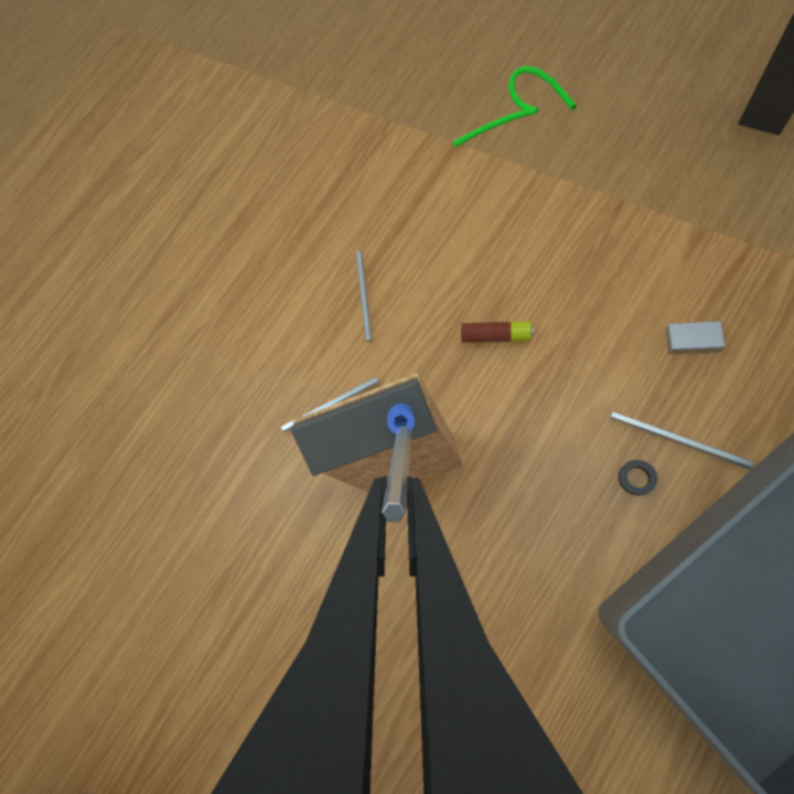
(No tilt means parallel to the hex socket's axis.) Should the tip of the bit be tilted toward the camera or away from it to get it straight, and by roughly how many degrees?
Toward the camera, 6°
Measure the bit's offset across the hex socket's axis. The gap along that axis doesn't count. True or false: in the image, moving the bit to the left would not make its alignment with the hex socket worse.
True
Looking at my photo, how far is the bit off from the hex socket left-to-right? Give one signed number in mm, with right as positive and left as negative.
+2 mm
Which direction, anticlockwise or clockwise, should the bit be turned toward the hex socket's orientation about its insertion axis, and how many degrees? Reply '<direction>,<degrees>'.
anticlockwise,22
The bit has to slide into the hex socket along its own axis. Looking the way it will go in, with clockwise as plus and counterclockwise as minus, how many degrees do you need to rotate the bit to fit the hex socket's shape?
-22°
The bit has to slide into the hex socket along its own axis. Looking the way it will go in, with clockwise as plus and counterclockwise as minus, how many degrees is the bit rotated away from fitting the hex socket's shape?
+22°
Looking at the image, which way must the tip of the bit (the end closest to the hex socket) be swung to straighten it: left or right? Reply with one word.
left
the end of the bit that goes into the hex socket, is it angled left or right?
right
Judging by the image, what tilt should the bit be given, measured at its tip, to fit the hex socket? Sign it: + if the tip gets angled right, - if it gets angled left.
-2°
